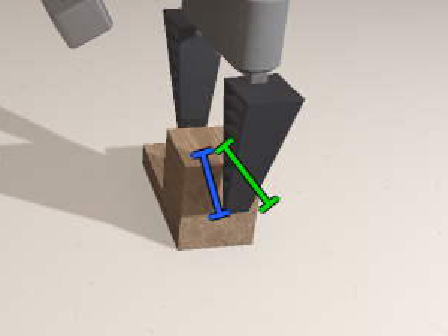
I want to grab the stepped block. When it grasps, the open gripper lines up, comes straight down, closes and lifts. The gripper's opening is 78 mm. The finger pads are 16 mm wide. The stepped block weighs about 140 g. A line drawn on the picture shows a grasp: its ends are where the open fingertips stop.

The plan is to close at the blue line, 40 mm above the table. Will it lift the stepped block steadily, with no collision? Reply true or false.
true
